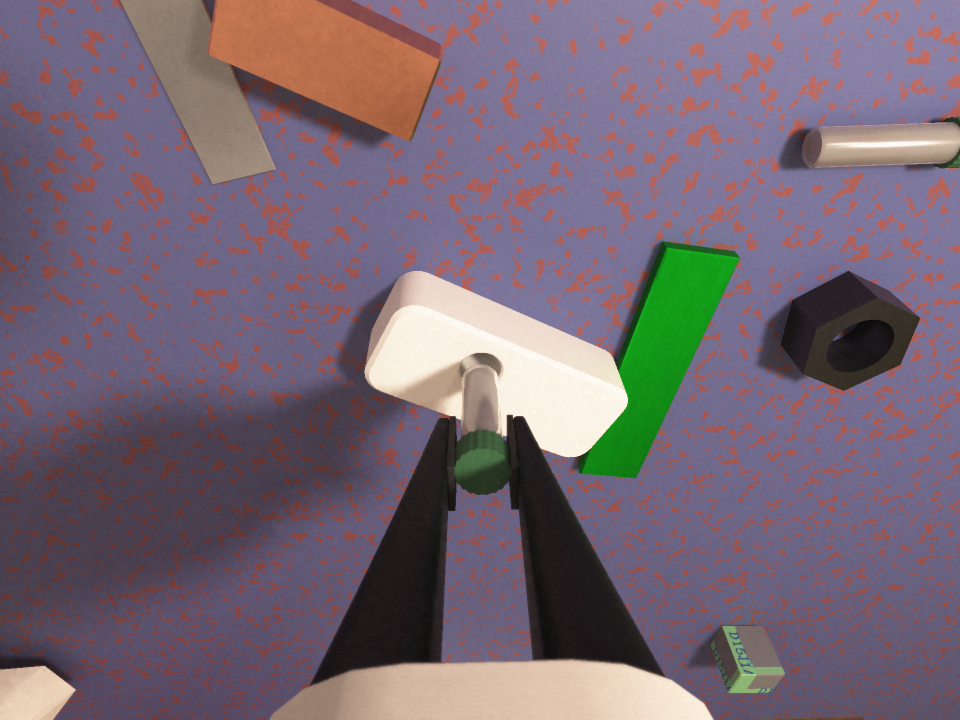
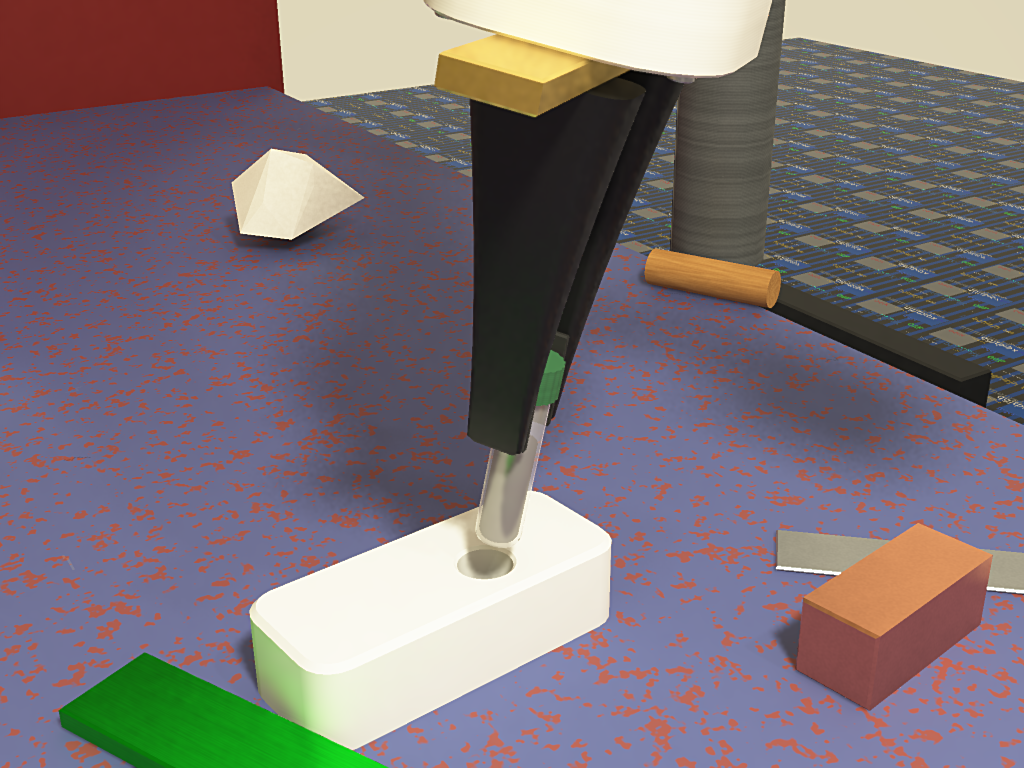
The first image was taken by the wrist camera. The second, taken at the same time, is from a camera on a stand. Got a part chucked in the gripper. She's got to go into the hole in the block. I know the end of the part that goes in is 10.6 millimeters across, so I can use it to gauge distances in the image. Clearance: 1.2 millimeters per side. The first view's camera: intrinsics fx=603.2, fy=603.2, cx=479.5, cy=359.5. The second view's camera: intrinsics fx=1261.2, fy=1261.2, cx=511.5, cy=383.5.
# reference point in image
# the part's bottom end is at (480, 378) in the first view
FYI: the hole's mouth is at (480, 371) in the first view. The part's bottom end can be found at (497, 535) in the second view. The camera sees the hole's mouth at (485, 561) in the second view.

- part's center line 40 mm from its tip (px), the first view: (482, 458)
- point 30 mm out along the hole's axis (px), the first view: (485, 439)
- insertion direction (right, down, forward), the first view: [-0.05, -0.60, 0.80]
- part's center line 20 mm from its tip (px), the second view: (513, 460)
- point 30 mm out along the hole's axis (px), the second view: (483, 445)
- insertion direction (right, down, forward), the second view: [0.01, 0.91, 0.42]
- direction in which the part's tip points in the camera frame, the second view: [-0.18, 0.88, 0.45]
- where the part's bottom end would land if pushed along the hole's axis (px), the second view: (497, 563)
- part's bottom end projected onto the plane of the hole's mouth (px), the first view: (479, 363)

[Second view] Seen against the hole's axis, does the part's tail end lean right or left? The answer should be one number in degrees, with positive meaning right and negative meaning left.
10

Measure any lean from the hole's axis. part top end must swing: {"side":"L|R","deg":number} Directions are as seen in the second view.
{"side":"L","deg":10}

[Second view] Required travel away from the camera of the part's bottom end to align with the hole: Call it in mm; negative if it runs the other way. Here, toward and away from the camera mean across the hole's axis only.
1

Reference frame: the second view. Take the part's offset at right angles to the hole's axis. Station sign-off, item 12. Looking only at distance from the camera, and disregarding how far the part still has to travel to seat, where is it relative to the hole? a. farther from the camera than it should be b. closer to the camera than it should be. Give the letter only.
b

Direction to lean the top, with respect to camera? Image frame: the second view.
Away from the camera.
